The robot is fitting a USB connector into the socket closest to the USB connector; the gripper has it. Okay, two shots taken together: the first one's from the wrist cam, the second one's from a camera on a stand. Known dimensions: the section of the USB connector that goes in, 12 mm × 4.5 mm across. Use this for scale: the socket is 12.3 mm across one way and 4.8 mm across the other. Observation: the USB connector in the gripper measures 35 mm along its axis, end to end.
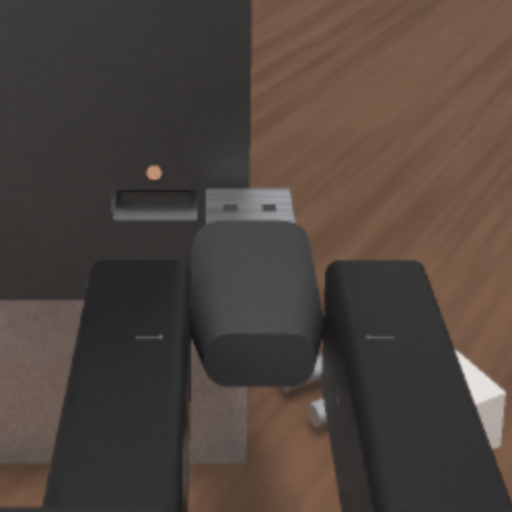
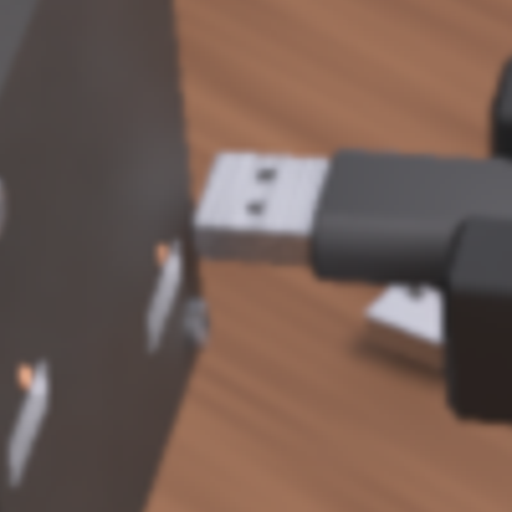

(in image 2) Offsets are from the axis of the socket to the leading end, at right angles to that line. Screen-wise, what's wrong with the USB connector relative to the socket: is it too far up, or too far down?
It's too far up on the screen.
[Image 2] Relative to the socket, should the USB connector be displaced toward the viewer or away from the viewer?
Toward the viewer
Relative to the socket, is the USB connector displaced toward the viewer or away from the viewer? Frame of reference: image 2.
Away from the viewer
